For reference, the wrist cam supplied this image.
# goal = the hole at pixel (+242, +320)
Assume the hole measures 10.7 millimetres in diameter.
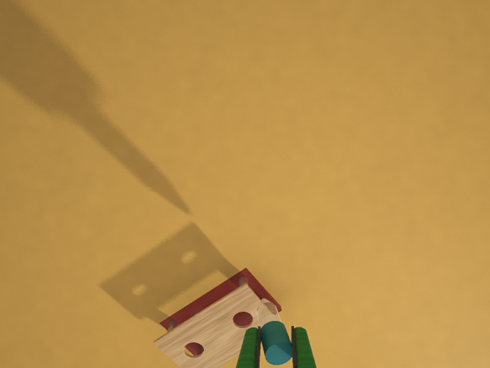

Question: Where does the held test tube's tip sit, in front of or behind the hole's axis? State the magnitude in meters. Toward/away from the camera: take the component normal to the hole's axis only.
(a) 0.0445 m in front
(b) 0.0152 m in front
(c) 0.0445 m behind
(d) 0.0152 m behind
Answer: b

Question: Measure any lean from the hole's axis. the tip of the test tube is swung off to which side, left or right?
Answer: left
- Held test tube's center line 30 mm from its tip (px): [275, 341]
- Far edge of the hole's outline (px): [243, 328]
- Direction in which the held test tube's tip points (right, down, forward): [-0.22, -0.41, 0.89]

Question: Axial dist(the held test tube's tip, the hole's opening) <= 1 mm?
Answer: No
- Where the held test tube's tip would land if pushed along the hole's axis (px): [263, 294]
